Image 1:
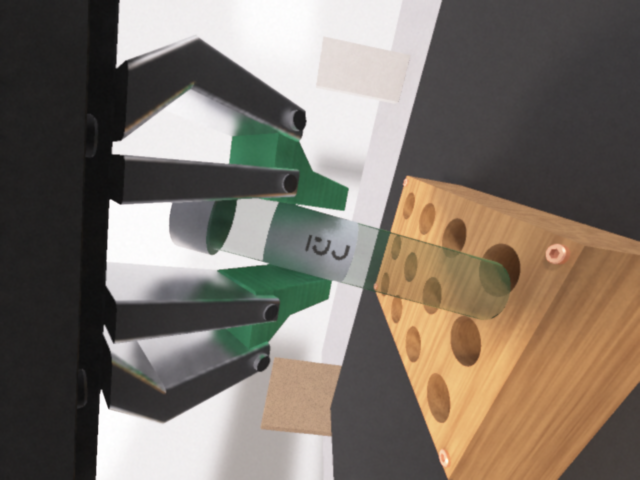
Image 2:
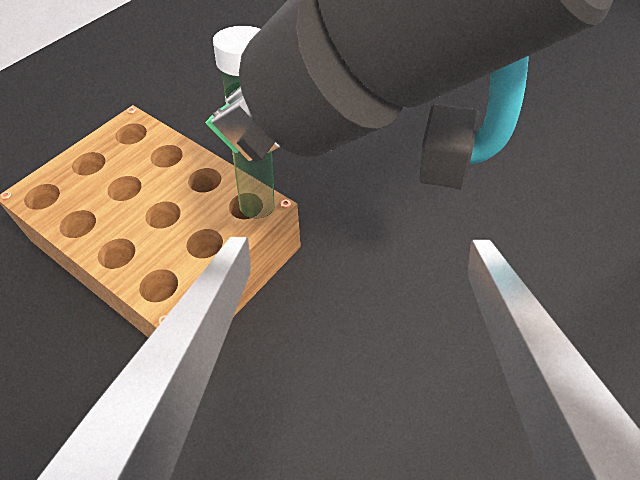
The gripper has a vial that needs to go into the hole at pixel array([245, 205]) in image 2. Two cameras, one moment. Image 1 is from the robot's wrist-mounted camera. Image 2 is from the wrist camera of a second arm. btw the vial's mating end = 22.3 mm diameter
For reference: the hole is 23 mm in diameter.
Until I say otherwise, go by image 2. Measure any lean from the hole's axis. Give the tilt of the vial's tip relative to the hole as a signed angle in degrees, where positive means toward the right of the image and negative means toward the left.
-4°
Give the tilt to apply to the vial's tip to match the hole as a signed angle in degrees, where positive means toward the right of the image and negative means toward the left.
+4°
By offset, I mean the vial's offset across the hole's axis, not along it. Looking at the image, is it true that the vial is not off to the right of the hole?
No
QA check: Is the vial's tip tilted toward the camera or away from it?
The tip is tilted 5° toward the camera.
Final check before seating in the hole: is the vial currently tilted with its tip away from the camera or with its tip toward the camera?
It is tilted with its tip 5° toward the camera.
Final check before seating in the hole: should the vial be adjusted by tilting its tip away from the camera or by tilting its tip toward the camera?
It should be adjusted by tilting its tip 5° away from the camera.
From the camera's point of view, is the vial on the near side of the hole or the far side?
The near side.
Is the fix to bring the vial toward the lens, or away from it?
Away from the lens, 13.5 mm.
